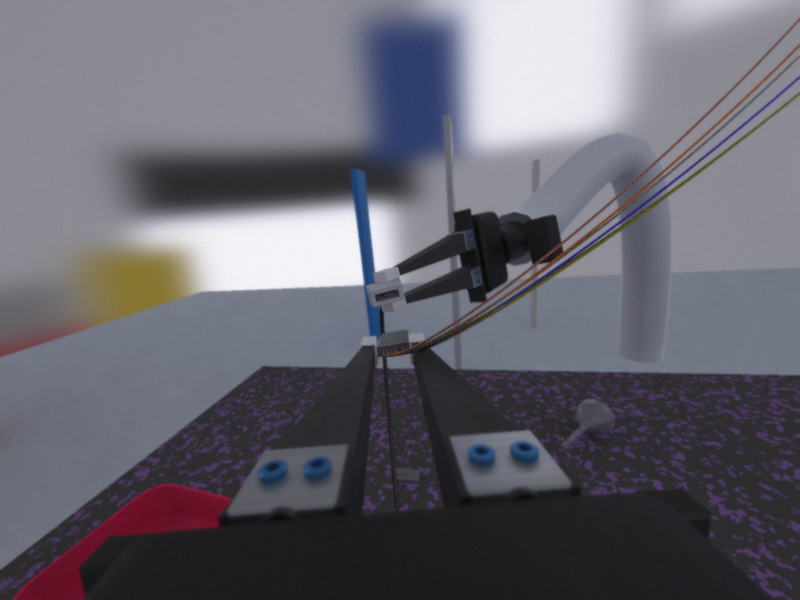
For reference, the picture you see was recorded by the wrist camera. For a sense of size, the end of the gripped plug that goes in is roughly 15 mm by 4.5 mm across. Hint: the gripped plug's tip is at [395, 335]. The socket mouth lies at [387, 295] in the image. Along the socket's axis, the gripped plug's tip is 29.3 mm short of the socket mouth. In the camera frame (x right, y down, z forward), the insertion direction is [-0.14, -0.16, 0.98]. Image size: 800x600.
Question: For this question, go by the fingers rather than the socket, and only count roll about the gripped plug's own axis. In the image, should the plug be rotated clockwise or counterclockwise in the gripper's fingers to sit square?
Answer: clockwise
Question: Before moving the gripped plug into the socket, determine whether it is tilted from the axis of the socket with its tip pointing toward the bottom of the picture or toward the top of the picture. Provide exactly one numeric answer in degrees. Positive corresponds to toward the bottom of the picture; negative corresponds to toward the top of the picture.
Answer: 0
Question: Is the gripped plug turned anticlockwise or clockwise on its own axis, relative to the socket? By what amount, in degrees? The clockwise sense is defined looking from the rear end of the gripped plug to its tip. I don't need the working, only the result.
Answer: 2° clockwise
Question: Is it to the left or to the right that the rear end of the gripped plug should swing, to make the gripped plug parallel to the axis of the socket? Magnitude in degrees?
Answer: 9° right
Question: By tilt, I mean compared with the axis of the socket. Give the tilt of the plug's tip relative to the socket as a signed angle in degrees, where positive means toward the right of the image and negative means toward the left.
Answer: +9°
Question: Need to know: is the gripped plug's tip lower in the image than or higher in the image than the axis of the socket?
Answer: lower
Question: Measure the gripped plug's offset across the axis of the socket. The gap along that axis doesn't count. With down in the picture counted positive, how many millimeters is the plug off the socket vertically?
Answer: 19 mm
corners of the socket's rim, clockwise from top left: [374, 294], [398, 288], [399, 296], [376, 302]
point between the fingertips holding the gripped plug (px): [393, 346]
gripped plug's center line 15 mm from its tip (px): [394, 342]
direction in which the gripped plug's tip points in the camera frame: [0.02, -0.16, 0.99]
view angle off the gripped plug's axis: 16°
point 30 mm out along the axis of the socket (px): [392, 303]
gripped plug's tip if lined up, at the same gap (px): [392, 303]
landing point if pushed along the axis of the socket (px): [390, 323]
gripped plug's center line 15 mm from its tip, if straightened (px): [398, 342]
